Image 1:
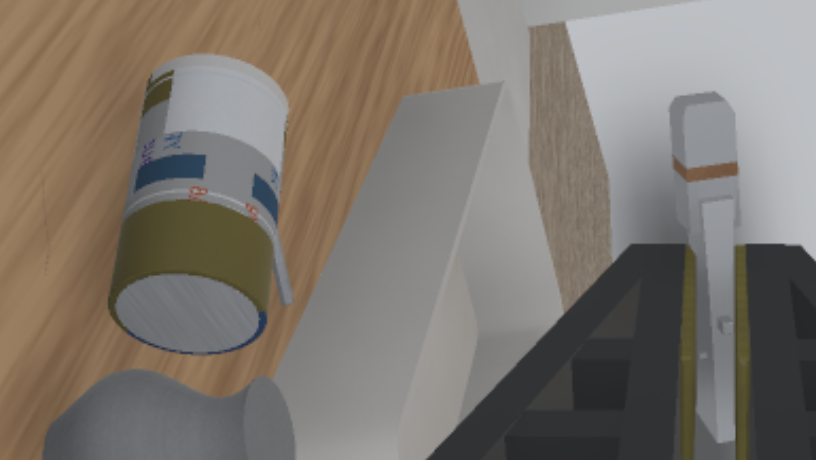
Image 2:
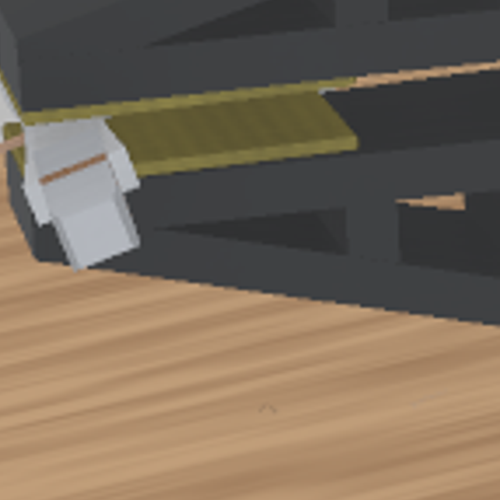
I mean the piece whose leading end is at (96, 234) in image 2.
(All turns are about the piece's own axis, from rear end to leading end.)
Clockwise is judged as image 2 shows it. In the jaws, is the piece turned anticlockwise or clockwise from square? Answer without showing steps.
anticlockwise
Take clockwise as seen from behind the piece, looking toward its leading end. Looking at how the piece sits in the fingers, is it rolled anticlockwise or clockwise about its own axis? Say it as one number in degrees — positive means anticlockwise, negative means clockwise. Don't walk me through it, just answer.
-17
